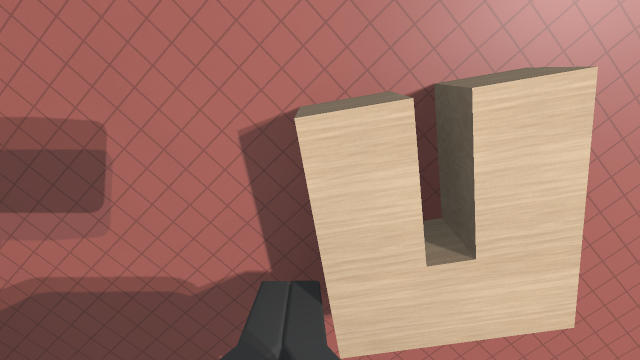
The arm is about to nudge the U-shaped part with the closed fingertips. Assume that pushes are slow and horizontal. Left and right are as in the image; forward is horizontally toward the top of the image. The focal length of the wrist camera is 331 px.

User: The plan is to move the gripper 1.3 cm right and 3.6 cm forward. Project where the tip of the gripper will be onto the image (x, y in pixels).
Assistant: [328, 199]

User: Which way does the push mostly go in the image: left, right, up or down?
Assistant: up

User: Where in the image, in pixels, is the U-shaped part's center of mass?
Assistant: [433, 219]

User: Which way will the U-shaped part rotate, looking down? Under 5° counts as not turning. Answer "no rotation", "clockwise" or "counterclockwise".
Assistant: clockwise

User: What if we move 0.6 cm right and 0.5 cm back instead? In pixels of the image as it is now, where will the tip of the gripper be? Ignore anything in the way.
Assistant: [309, 308]

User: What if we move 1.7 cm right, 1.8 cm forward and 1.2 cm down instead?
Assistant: [339, 234]
